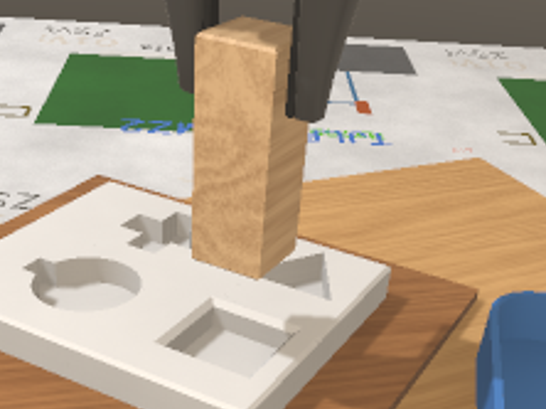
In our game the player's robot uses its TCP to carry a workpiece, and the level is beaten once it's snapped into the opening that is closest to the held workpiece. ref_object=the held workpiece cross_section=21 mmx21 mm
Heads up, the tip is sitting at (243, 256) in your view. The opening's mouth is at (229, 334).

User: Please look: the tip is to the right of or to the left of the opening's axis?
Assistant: right
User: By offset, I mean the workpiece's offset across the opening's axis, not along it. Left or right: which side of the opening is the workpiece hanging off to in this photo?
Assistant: right
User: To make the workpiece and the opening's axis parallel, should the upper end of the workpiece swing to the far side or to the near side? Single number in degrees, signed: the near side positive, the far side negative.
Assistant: 0.2
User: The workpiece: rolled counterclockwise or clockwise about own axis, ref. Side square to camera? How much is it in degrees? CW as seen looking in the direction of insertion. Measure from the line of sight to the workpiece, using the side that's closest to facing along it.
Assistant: clockwise, 28.1°
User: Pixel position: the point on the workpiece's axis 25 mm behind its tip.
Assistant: (249, 165)
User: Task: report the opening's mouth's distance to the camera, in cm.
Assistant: 24.9 cm
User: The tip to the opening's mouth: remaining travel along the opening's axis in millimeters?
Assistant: 25 mm
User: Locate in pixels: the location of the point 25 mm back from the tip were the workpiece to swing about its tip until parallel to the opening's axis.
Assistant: (249, 165)
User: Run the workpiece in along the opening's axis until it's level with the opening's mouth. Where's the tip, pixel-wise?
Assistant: (239, 335)
